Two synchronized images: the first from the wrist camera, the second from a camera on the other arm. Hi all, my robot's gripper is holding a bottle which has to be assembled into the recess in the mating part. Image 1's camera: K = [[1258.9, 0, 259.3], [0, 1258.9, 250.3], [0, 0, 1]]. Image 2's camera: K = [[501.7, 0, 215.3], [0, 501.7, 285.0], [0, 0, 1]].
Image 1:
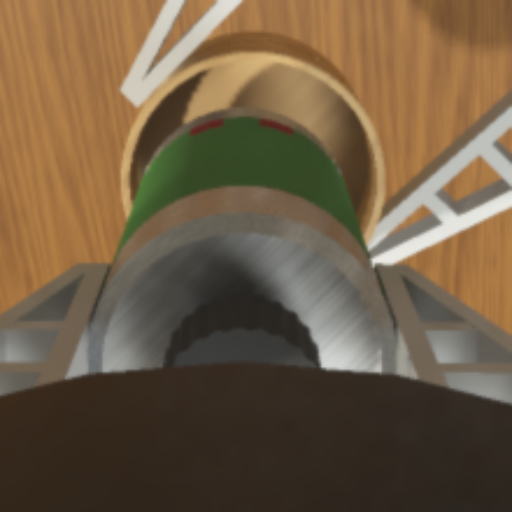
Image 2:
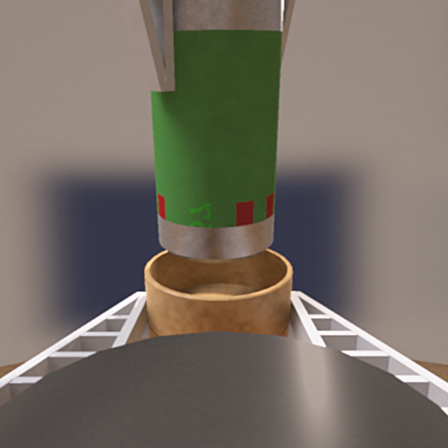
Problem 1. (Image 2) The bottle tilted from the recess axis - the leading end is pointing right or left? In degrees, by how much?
0.0°

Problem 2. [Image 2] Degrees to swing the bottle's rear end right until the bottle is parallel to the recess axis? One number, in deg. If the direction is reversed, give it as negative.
0.0

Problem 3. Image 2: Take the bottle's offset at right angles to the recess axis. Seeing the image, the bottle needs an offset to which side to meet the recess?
The right

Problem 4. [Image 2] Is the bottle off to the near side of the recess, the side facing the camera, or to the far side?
far
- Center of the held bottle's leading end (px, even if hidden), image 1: [242, 209]
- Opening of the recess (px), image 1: [253, 184]
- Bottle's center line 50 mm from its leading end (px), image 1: [242, 295]
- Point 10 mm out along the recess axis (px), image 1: [253, 197]
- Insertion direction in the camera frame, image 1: [-0.01, -0.27, 0.96]
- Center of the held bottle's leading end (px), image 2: [216, 243]
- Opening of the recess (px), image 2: [218, 266]
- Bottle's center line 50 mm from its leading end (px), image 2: [215, 80]
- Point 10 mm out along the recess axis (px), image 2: [218, 237]
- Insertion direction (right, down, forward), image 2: [0.01, 0.91, 0.42]
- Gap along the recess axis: 6.7 mm
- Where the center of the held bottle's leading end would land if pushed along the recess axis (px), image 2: [216, 262]
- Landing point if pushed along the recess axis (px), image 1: [242, 200]

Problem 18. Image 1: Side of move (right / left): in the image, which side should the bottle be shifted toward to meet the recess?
Right
